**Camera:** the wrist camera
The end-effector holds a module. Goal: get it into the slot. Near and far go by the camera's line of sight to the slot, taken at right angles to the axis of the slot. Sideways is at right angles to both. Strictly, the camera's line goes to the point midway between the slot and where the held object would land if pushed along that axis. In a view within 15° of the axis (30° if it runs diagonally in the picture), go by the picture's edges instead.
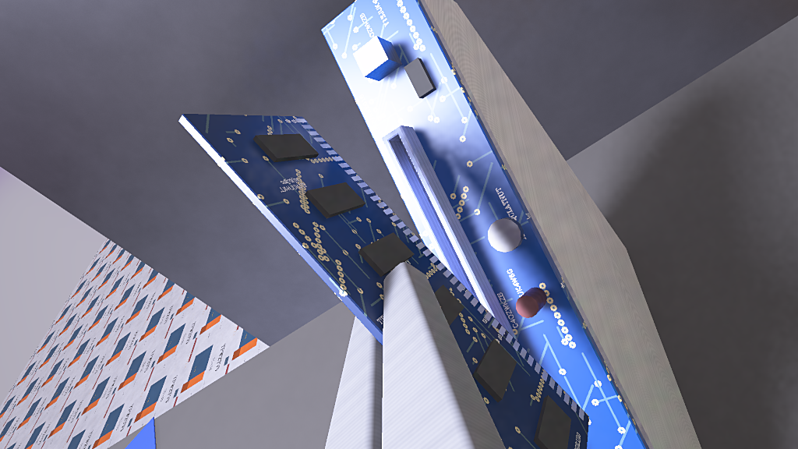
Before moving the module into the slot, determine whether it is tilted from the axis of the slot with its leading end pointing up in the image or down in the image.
up

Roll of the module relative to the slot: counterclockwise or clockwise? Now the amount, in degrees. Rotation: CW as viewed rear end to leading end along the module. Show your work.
Across its leading end, its midline runs from (306, 125) to (578, 410)
Matched to the slot, that would run from (344, 89) to (528, 434)
So it's rolled about 17° counterclockwise
Answer: 17° counterclockwise

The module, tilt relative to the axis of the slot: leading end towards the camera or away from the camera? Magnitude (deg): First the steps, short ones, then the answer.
Leading end at (435, 260)
30 mm back along its center line: (379, 304)
If it were straight, that would be at (364, 289)
The difference has a component of 5.5 px towards the camera
At about 5.25 px/mm, that's 5.5 / 5.25 = 1.0 mm
Its rear end leans asin(1.0 / 30) = 2° that way, so its leading end points away from the camera
Answer: 2° away
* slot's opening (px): (474, 305)
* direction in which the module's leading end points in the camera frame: [0.37, -0.18, 0.91]
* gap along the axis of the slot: 11.8 mm
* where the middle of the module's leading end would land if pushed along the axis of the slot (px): (455, 252)
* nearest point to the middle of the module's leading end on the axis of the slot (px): (456, 318)
